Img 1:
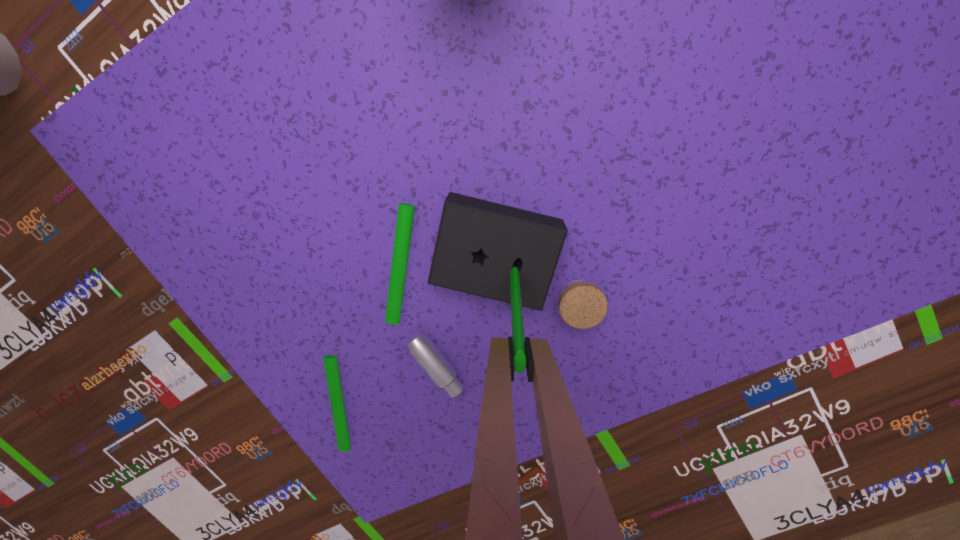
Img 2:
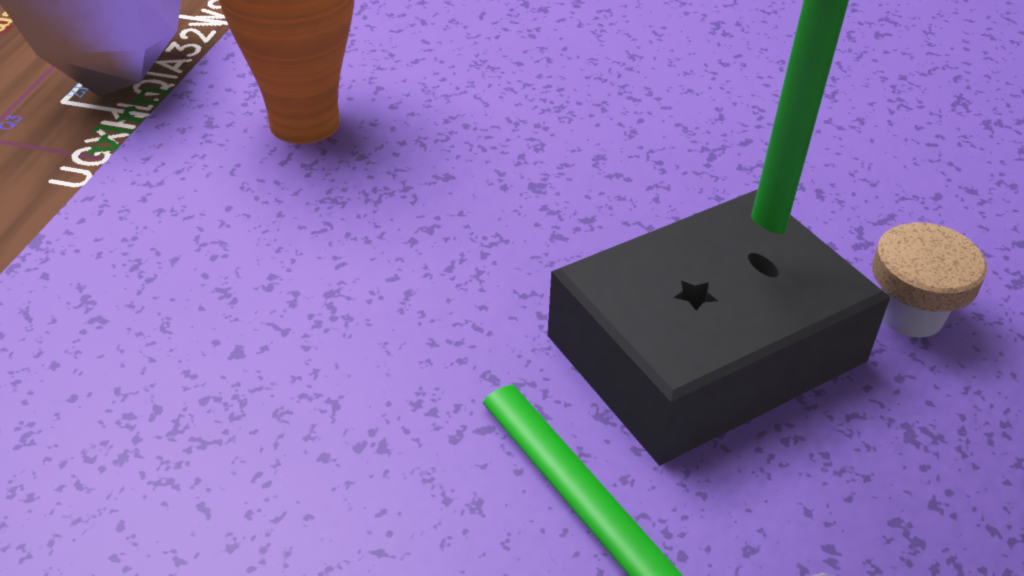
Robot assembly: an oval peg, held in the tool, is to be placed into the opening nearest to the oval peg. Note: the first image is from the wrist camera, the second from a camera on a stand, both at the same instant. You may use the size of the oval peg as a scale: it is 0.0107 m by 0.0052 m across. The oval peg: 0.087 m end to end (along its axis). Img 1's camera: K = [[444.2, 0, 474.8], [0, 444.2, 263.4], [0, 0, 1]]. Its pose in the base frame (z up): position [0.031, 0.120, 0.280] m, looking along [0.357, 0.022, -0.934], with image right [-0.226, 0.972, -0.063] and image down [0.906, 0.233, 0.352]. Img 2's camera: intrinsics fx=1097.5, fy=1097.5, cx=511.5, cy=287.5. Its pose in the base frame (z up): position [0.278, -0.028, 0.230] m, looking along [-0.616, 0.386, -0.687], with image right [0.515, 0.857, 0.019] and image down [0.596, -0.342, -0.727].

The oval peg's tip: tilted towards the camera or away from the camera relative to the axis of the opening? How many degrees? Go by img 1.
1.0° towards

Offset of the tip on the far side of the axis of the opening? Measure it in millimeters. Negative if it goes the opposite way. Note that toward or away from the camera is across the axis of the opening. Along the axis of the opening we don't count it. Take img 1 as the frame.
-0.5

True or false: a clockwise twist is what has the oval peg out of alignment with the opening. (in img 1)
False

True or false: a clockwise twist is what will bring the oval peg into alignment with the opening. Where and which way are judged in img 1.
True

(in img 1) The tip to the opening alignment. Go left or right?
Right

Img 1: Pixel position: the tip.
x=514, y=275

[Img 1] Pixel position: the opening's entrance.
x=517, y=266

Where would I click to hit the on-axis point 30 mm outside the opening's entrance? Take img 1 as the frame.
x=518, y=286

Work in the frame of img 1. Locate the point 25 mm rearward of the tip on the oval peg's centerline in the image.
x=515, y=294

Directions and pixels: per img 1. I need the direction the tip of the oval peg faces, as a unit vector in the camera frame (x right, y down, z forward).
[0.06, -0.37, 0.93]

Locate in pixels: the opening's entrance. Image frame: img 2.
x=763, y=265

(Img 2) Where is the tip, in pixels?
x=768, y=224

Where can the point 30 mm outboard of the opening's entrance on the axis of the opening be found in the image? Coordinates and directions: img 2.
x=783, y=178

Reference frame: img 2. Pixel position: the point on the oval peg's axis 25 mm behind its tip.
x=787, y=148

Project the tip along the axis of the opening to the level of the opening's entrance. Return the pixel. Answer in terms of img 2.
x=757, y=267

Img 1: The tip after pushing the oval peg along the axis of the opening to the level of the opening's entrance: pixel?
x=514, y=265

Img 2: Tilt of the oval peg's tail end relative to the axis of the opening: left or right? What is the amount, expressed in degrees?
1.0° right

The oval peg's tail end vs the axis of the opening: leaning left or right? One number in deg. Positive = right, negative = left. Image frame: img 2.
+1.0

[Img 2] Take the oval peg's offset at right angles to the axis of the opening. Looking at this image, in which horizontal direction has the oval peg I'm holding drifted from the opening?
To the left.

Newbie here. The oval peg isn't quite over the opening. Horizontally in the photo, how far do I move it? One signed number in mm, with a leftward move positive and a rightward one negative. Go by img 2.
-1.2 mm
